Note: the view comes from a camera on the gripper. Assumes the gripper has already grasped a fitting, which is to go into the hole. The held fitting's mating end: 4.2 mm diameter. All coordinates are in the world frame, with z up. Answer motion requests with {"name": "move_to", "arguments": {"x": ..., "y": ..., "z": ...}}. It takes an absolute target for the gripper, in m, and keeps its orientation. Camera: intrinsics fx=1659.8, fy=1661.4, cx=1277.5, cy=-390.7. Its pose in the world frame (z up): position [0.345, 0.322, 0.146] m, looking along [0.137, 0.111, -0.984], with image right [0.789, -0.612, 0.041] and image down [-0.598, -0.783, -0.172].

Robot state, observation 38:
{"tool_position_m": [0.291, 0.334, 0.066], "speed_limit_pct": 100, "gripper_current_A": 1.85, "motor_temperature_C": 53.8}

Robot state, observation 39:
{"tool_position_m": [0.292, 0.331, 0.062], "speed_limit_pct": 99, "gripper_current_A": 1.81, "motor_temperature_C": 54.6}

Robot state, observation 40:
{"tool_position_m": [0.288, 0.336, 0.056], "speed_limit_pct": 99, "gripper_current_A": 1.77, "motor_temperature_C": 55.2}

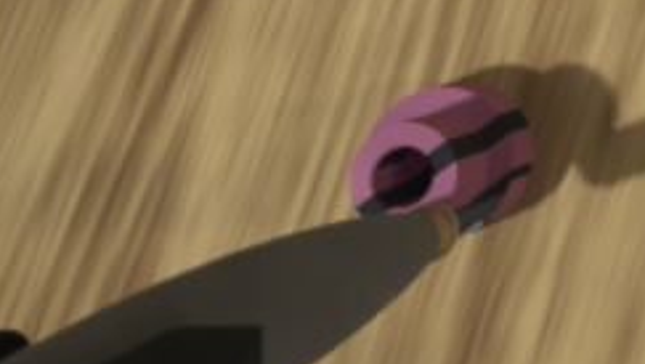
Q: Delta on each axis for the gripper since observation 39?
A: [-0.004, 0.005, -0.006]
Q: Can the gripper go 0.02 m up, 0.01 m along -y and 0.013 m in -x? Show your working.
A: Now at [0.288, 0.336, 0.056]
Move by [-0.013, -0.010, 0.020]
x: 0.288 - 0.013 = 0.275
y: 0.336 - 0.010 = 0.326
z: 0.056 + 0.020 = 0.076
So: {"name": "move_to", "arguments": {"x": 0.275, "y": 0.326, "z": 0.076}}
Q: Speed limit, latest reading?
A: 99%
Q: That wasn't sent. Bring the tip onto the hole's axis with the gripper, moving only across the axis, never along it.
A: {"name": "move_to", "arguments": {"x": 0.288, "y": 0.341, "z": 0.056}}
